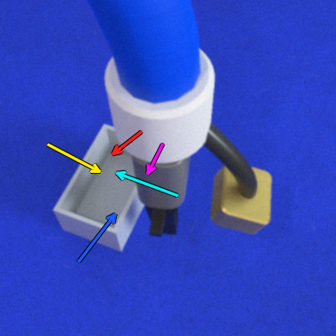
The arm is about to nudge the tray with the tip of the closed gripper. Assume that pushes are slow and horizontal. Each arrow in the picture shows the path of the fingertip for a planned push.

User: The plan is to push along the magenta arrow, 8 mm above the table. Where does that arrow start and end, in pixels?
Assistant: From [162, 144] to [148, 172]

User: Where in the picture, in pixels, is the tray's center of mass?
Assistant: [113, 188]

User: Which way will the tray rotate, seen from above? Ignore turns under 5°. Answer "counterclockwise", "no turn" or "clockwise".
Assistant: clockwise
